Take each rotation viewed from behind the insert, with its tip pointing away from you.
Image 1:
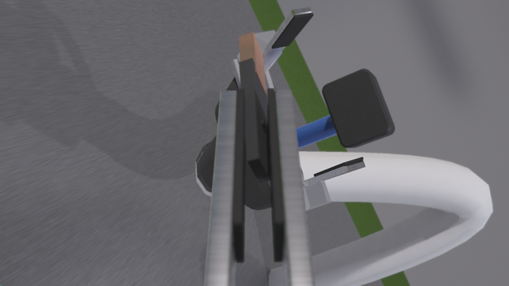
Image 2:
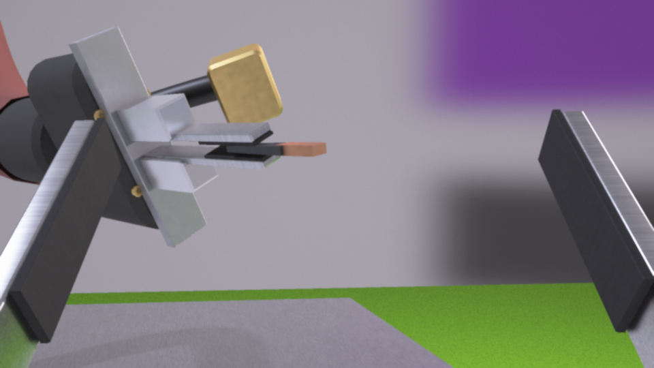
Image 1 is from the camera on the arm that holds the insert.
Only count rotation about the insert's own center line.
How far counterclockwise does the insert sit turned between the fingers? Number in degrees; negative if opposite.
18
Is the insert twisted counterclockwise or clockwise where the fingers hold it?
Counterclockwise
